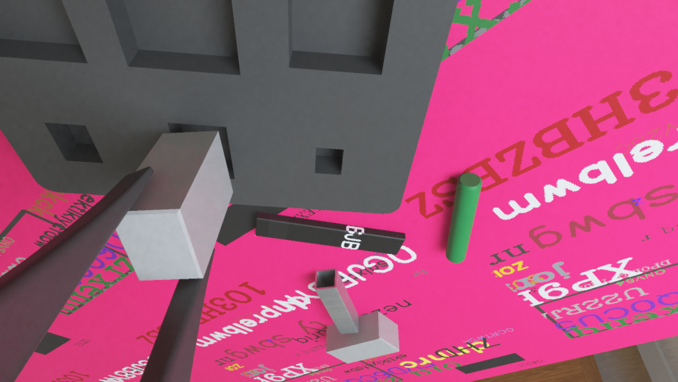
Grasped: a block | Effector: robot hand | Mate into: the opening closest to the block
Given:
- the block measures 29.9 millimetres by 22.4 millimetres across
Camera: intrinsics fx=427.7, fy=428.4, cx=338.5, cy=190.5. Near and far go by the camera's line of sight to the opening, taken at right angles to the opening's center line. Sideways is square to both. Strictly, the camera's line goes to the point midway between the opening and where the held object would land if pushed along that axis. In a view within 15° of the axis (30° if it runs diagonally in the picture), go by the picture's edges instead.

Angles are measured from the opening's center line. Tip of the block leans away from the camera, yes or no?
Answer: Yes
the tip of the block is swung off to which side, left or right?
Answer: right
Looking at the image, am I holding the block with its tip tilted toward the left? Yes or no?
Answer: No
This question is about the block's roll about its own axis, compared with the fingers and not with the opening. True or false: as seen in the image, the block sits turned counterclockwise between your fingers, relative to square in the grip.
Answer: False
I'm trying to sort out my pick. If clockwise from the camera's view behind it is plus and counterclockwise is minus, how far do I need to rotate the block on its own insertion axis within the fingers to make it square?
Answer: -19°
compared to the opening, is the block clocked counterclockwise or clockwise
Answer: counterclockwise
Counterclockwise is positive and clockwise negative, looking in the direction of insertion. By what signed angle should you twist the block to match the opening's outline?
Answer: -7°
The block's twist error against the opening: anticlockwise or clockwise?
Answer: The twist error is anticlockwise.
